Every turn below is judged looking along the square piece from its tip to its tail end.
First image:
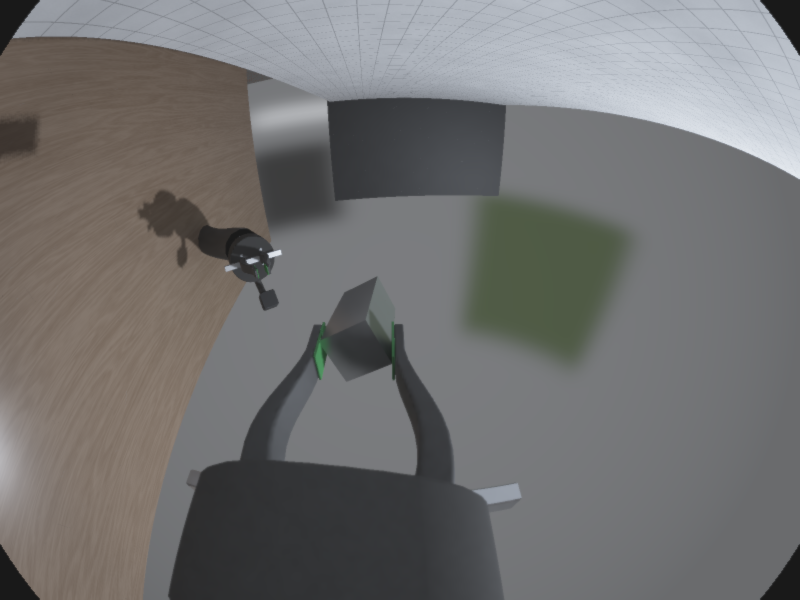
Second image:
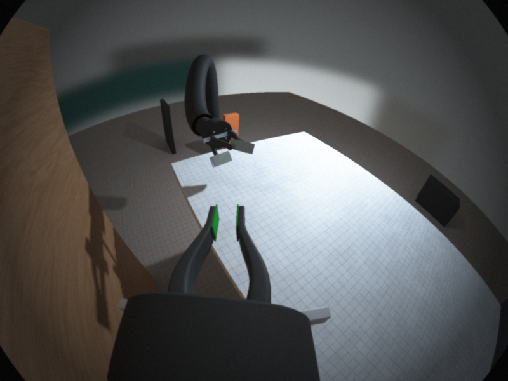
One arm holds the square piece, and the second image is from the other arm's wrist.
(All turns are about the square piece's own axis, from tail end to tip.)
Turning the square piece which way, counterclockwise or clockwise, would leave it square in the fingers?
Counterclockwise
